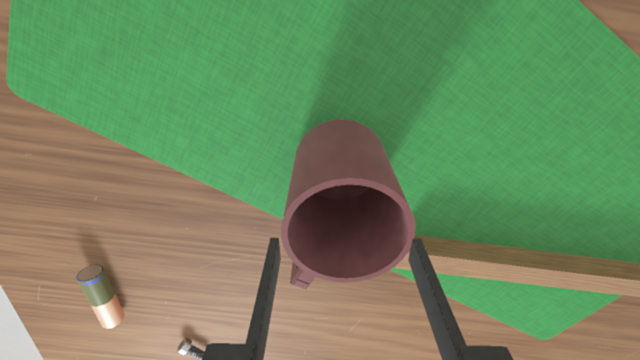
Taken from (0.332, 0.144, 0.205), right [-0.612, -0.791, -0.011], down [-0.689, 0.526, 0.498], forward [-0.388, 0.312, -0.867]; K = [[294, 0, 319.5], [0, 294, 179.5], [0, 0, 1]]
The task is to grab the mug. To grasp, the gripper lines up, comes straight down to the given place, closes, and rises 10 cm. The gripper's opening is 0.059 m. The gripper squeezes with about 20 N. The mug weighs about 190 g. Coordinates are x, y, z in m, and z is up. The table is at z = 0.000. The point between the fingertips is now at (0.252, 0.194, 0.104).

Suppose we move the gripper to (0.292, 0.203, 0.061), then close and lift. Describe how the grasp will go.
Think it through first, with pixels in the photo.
Open fingertips: (227, 154) and (336, 155)
Their height above the table: 0.061 m
Way in: a finger hits the mug at (339, 178).
Answer: A finger hits the mug on the way in.

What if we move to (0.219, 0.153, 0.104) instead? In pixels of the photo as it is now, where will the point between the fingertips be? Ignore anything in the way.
(459, 250)

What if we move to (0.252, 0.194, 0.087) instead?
(342, 224)

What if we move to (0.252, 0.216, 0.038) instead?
(311, 194)

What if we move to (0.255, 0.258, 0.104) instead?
(239, 301)

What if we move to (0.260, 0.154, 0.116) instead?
(423, 208)

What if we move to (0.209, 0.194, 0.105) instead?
(392, 298)

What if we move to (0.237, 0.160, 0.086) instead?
(415, 208)

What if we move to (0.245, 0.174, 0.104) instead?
(391, 237)
